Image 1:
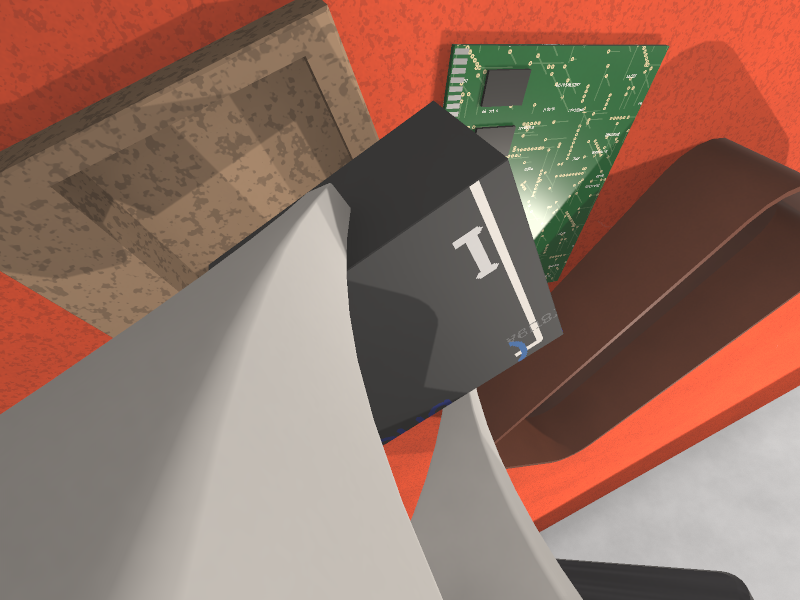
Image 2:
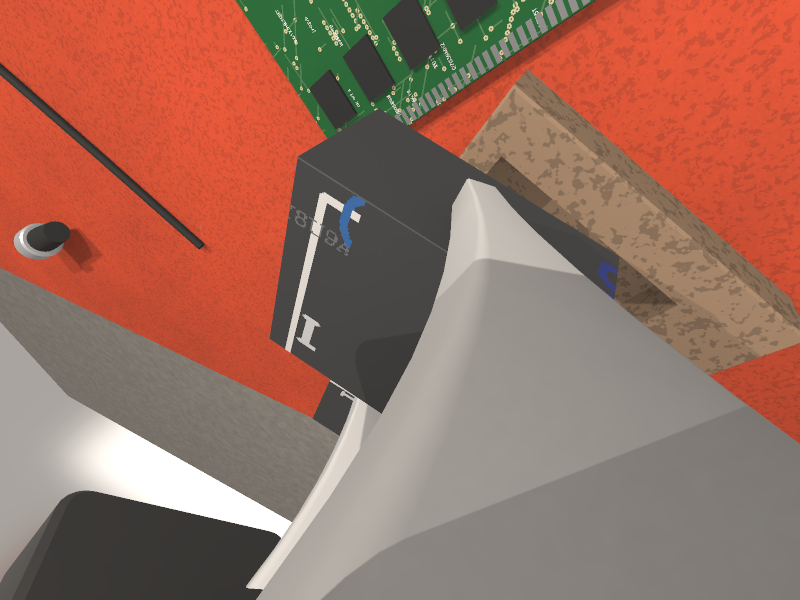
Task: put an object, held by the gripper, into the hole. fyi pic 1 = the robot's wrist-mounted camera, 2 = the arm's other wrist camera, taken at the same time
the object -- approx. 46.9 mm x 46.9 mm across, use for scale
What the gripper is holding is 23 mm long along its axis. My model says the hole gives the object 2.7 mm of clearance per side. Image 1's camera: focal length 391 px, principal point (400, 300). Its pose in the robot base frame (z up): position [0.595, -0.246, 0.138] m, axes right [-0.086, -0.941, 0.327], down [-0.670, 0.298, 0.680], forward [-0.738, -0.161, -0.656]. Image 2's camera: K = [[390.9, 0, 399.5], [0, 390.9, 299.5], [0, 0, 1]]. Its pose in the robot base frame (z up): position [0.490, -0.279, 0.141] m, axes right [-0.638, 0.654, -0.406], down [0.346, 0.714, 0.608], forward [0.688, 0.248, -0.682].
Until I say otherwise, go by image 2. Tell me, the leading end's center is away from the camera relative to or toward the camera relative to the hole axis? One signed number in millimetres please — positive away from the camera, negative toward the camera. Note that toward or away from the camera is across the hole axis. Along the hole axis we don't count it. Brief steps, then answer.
Image 2: leading end at (440, 270), hole at (511, 293)
Image 1: leading end at (383, 266), hole at (259, 226)
Let g be the gap along the axis, d the offset away from image 2's camera, and s the offset to the right in image 2
s ≈ -17.4 mm
In image 2 it looks 0.0 mm out along the axis: 0.63 g + 0.77 d + 0.1 s = 0.0
In image 1 it looks 10.7 mm out along the axis: 0.55 g - 0.59 d + 0.59 s = 10.7
Solving: g = 21.6 mm, d = -15.4 mm
So: -15.4
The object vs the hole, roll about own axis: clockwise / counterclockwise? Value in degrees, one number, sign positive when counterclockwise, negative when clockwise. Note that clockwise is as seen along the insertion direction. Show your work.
Across its leading end, its midline runs from (348, 211) to (535, 331)
Matched to the hole, that would run from (353, 198) to (524, 339)
So it's rolled about 9° counterclockwise
So: 9
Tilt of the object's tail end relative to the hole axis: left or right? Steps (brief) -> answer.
Leading end at (440, 270)
20 mm back along its center line: (398, 333)
If it were straight, that would be at (402, 333)
The difference has a component of 3.5 px left
At about 5.61 px/mm, that's 3.5 / 5.61 = 0.6 mm
Its tail end leans asin(0.6 / 20) = 2° that way, so its leading end points right
So: Left
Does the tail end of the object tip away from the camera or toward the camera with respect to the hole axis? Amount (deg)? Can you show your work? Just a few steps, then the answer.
Leading end at (440, 270)
20 mm back along its center line: (398, 333)
If it were straight, that would be at (402, 333)
The difference has a component of 1.1 px away from the camera
At about 3.64 px/mm, that's 1.1 / 3.64 = 0.3 mm
Its tail end leans asin(0.3 / 20) = 1° that way, so its leading end points toward the camera
So: Away, 1°
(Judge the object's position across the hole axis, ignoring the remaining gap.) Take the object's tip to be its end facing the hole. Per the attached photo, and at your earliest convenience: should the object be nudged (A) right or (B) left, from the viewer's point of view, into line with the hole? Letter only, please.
A
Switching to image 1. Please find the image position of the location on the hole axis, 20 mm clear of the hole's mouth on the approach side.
(269, 282)
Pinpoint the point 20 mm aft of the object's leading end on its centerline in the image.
(418, 334)
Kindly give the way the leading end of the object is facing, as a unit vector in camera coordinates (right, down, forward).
[-0.34, -0.65, 0.67]
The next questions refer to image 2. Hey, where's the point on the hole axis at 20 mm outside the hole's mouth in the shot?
(493, 344)
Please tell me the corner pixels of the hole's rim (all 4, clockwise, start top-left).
(501, 156), (677, 304), (518, 384), (391, 284)
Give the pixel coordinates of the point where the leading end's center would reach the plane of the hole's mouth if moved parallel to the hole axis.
(469, 222)
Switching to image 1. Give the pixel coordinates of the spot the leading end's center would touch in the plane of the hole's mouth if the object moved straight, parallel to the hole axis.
(357, 212)
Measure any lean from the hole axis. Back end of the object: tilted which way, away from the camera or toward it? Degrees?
Toward the camera, 2°
